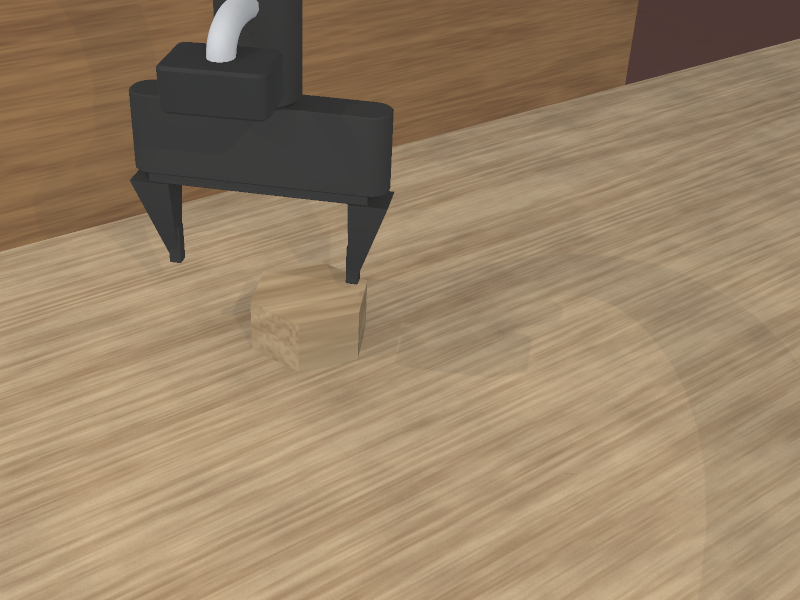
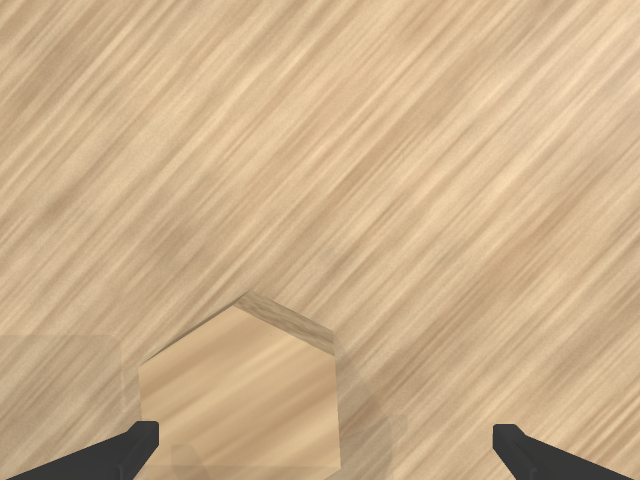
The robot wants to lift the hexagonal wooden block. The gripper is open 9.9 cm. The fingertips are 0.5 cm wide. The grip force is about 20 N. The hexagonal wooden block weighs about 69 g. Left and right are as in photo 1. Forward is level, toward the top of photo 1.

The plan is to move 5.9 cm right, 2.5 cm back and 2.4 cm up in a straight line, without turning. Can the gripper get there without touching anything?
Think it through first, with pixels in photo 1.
Path of the gripper's tip: (264, 270) to (363, 260)
Height above the table: 4.3 cm to 6.7 cm
Nothing is in the way.
Answer: Yes
